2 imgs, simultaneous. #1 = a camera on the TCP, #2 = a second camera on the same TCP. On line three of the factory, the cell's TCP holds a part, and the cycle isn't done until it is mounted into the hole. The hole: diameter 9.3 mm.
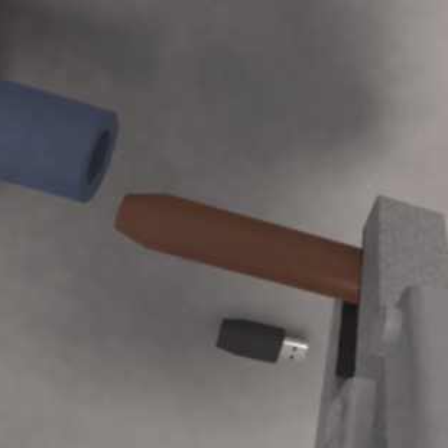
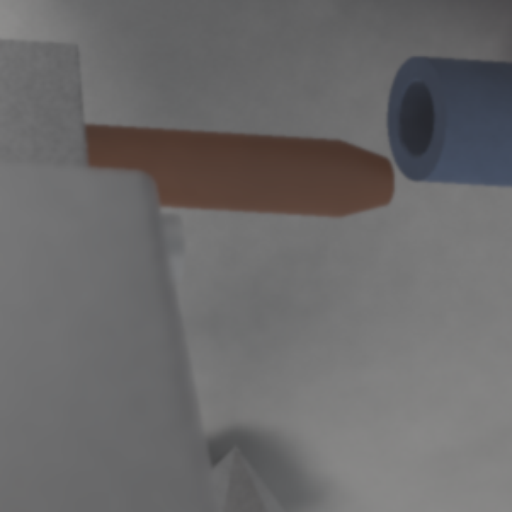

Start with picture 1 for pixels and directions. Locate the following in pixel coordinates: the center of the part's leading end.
(121, 211)
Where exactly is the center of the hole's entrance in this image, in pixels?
(99, 157)
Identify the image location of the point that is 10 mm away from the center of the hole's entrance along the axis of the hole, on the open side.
(162, 175)
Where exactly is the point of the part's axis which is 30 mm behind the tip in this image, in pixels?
(316, 264)
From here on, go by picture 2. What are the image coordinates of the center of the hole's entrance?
(414, 118)
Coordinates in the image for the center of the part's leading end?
(383, 181)
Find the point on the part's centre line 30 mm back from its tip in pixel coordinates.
(122, 165)
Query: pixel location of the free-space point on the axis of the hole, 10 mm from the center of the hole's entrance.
(335, 113)
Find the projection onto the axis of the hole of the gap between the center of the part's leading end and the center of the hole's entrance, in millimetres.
7.5 mm
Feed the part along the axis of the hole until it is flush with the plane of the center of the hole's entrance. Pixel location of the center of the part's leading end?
(448, 184)
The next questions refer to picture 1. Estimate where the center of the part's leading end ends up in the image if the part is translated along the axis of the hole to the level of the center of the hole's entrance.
(69, 197)
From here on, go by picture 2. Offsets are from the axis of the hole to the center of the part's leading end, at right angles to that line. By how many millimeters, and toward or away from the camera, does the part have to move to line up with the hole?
8.1 mm away from the camera.
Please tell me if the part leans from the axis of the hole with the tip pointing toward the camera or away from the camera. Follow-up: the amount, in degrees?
0°
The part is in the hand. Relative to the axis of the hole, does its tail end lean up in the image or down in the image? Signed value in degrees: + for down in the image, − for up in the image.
0
